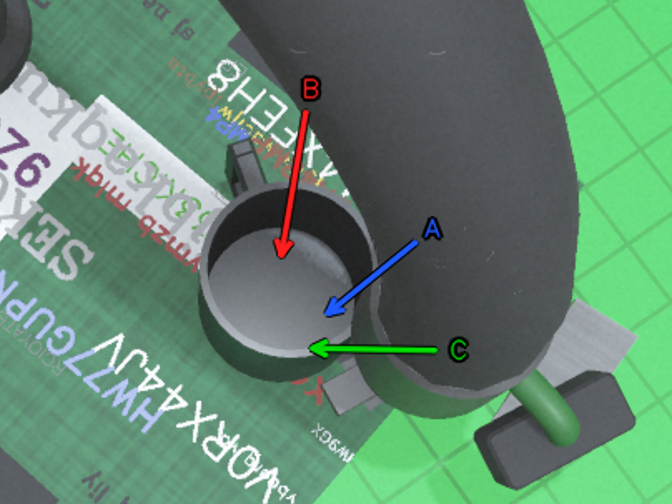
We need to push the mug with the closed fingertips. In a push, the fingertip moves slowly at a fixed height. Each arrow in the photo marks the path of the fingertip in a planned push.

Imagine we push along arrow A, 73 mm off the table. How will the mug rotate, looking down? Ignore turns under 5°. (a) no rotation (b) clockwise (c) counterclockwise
b
